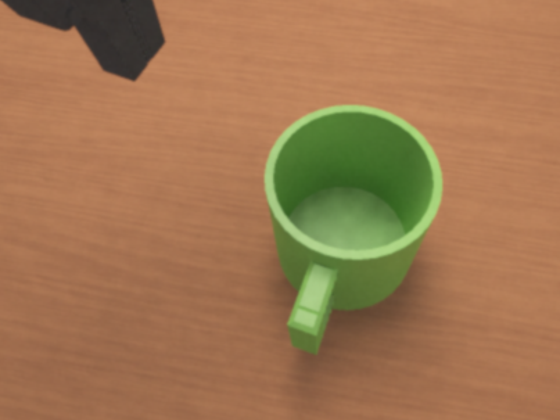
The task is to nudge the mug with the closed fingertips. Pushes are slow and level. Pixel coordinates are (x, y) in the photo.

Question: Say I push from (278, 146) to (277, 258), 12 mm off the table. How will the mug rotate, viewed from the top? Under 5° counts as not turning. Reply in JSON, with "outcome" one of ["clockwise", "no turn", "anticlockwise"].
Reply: {"outcome": "anticlockwise"}

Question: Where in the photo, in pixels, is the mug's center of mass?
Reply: (343, 229)

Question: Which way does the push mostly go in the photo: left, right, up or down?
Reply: down
